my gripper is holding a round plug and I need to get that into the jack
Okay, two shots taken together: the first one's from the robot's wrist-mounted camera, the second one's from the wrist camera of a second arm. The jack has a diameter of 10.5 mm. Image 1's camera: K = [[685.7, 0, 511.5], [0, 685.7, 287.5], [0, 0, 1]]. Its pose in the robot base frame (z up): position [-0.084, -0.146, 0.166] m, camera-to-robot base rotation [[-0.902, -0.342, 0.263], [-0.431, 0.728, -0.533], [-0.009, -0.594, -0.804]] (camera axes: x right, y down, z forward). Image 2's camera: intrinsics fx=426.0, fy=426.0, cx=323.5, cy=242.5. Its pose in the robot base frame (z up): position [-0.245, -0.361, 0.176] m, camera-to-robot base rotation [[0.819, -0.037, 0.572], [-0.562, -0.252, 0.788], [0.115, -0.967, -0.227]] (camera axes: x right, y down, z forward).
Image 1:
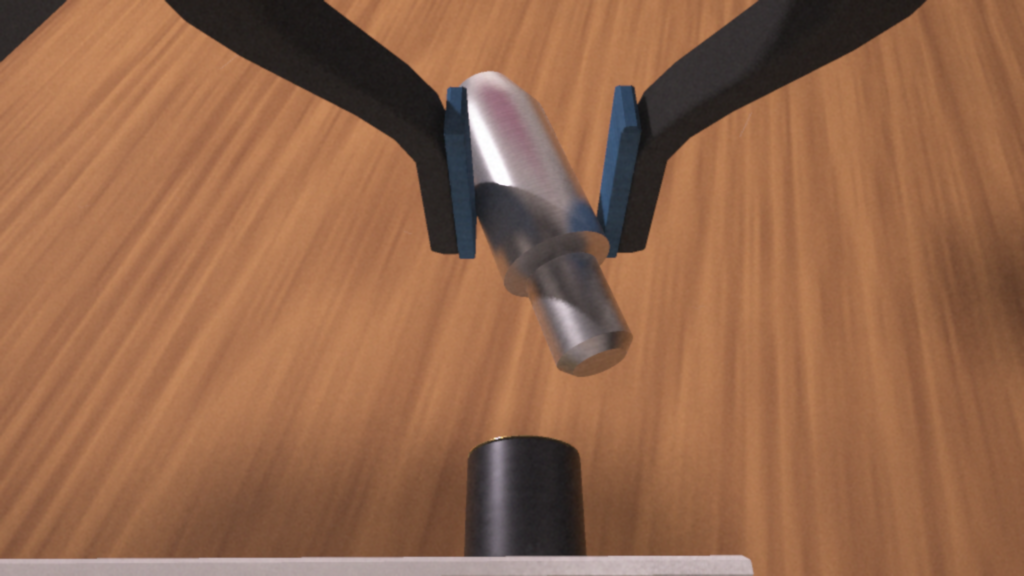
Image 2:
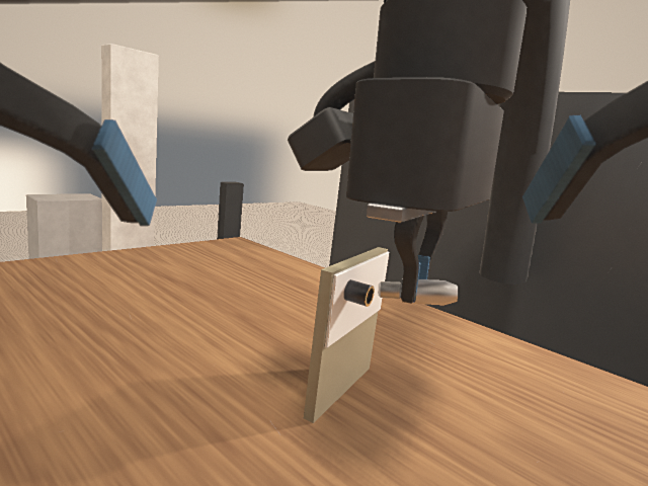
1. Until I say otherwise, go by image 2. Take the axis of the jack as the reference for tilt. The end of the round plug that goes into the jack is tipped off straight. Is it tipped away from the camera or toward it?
toward
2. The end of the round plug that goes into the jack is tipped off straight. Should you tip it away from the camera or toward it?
away
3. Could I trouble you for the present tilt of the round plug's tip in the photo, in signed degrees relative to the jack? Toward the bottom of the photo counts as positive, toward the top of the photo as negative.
+13°
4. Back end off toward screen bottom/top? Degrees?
Toward screen top, 13°
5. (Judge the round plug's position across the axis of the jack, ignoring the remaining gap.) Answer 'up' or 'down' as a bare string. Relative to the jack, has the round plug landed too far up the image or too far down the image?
up
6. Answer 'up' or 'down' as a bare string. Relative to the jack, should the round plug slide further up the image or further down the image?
down
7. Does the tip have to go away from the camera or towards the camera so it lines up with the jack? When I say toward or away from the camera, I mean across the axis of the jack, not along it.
Away
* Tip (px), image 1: [599, 363]
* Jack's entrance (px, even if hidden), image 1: [523, 459]
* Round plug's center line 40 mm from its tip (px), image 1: [492, 119]
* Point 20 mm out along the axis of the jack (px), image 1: [522, 321]
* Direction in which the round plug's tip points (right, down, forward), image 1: [0.33, 0.83, -0.46]
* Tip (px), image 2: [378, 289]
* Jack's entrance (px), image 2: [369, 296]
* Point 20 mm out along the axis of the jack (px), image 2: [400, 305]
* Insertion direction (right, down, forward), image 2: [-0.86, -0.21, 0.46]
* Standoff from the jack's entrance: 8 mm
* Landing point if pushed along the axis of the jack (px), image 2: [366, 285]
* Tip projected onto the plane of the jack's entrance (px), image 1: [605, 426]
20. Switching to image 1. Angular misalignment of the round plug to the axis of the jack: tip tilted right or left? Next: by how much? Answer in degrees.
Right, 18°
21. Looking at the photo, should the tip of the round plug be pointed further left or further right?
It should be pointed further left.
